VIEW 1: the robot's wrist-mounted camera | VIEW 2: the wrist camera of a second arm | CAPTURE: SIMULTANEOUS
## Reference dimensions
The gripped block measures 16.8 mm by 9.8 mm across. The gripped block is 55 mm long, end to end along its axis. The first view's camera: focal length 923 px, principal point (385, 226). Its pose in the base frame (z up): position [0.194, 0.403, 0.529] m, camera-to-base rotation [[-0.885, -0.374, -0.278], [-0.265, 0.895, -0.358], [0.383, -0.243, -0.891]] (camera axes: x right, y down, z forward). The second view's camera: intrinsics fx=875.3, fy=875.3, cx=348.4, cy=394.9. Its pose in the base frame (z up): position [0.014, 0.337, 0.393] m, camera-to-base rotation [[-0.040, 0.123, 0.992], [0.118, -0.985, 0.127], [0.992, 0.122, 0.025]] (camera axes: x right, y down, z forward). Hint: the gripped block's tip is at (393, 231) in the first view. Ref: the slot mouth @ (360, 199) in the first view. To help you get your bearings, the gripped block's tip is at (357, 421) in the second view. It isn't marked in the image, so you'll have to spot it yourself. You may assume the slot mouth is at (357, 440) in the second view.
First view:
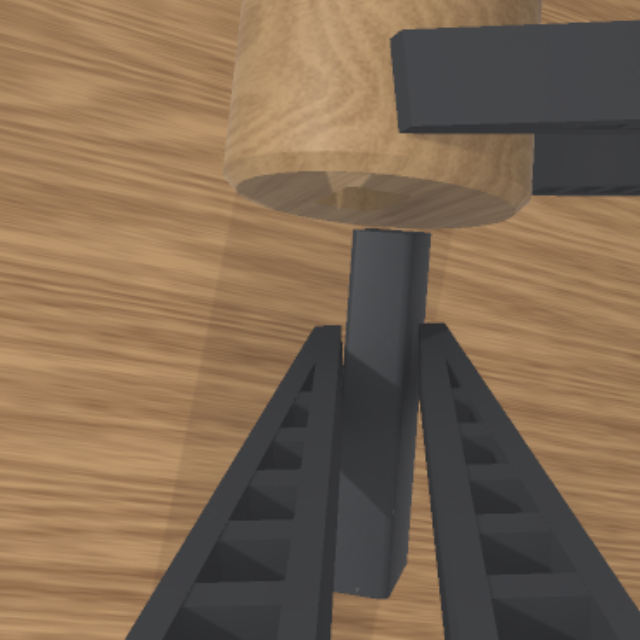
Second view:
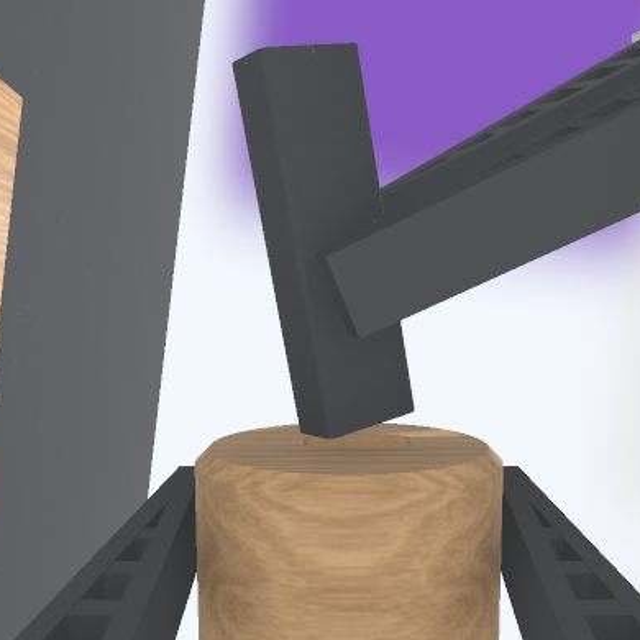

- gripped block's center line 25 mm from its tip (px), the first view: (382, 386)
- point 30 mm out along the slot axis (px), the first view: (344, 392)
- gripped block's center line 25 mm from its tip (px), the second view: (330, 263)
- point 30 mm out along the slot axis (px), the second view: (357, 256)
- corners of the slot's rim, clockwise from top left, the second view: (305, 435), (408, 435), (413, 447), (301, 447)
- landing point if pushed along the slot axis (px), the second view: (357, 447)
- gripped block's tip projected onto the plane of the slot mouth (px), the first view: (395, 205)

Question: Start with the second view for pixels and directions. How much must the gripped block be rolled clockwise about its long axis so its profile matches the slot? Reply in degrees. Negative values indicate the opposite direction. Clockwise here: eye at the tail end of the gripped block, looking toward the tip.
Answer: 34

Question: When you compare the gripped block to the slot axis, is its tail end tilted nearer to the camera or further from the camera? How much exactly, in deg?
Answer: 5° nearer

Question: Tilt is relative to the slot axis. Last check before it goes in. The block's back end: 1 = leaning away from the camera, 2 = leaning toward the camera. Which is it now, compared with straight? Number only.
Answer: 2

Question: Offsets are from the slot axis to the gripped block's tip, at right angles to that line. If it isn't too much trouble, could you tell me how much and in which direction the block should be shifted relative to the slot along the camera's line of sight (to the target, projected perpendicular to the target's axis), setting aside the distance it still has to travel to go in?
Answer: 6.0 mm away from the camera

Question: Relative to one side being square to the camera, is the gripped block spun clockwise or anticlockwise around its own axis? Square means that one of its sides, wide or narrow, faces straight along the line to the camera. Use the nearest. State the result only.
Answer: anticlockwise

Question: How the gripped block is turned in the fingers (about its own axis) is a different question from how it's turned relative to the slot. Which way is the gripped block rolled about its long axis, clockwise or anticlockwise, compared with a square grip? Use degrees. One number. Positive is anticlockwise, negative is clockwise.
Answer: 13

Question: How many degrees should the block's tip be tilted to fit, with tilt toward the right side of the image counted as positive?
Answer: -10°

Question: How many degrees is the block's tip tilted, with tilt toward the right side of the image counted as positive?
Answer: 10°
